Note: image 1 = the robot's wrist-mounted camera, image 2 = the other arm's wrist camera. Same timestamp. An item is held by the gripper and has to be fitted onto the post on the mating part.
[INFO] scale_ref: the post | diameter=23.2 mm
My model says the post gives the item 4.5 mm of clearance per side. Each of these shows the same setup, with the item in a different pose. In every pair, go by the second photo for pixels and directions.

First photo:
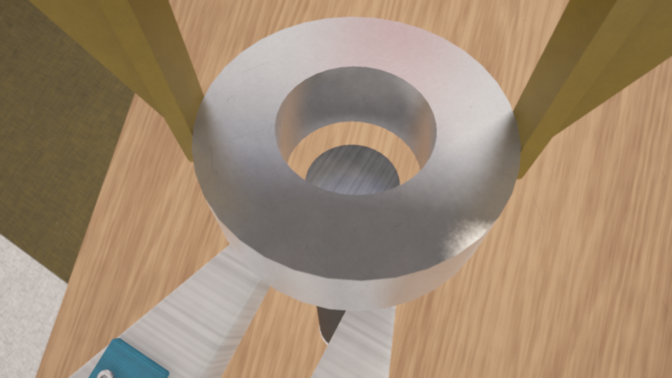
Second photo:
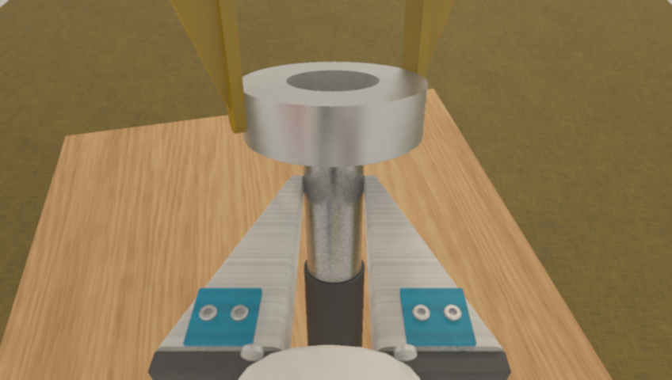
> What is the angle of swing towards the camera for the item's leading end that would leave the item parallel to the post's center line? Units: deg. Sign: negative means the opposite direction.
0

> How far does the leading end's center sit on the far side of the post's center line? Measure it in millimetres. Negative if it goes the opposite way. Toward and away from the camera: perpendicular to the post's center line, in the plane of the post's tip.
0

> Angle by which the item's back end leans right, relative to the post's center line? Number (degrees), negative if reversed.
0

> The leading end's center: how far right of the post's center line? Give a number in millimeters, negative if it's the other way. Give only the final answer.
0
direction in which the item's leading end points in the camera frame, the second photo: [0.00, 0.89, 0.45]

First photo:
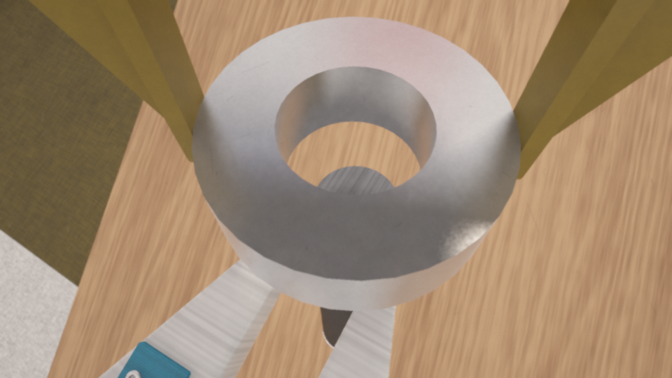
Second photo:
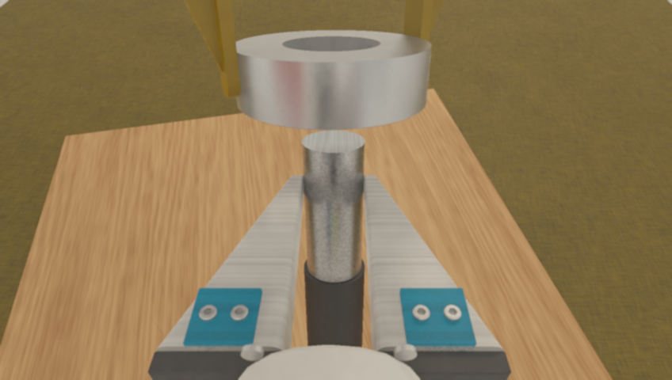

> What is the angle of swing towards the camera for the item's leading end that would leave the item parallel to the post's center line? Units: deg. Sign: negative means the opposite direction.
0

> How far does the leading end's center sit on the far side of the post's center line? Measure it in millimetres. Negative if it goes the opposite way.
-2

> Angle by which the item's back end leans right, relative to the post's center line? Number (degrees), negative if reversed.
0

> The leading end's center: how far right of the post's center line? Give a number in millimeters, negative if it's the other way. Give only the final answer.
0
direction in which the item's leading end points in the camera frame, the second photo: [0.00, 0.89, 0.46]

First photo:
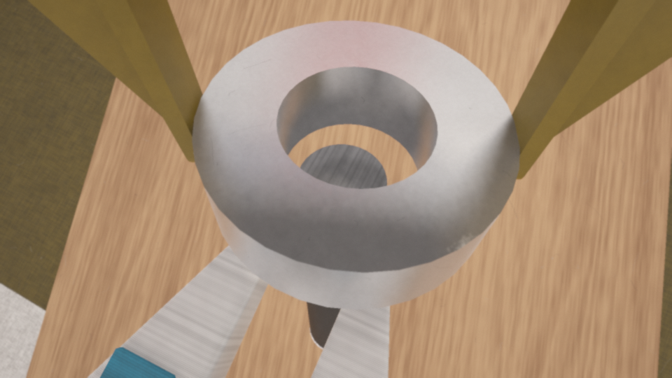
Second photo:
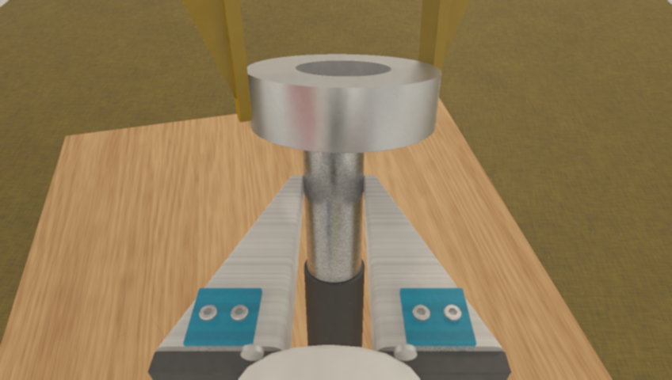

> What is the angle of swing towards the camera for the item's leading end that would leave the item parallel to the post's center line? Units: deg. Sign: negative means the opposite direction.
-2

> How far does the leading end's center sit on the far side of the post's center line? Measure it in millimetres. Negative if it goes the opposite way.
-3

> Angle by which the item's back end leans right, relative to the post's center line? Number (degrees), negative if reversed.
1

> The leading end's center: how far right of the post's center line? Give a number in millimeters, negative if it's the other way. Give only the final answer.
3
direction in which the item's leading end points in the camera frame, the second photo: [-0.01, 0.91, 0.42]

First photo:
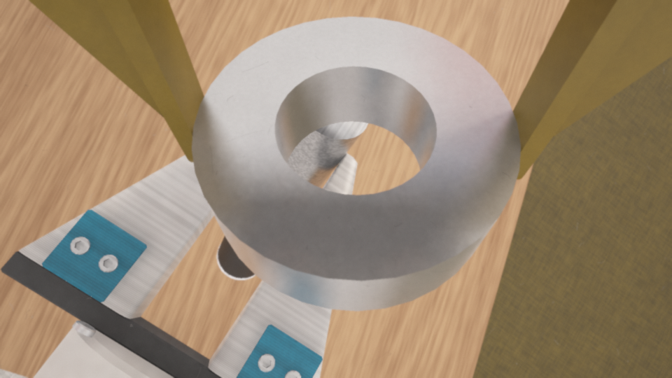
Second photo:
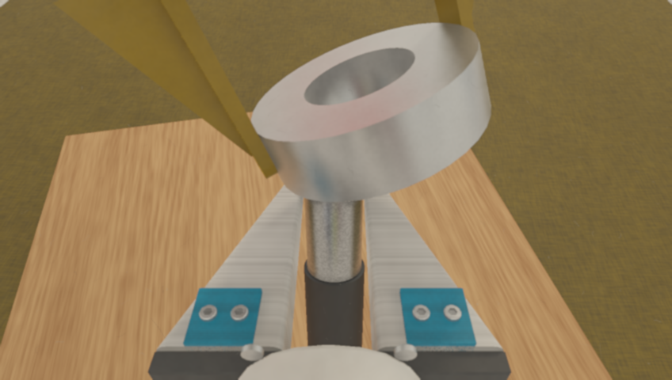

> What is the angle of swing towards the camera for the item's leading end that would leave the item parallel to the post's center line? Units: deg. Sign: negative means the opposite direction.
9

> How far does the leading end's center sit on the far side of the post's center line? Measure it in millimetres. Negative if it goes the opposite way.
-26

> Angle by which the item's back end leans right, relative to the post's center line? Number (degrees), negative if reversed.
-20

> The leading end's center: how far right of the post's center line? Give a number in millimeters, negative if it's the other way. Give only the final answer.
15
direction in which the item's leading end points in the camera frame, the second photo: [0.35, 0.77, 0.54]
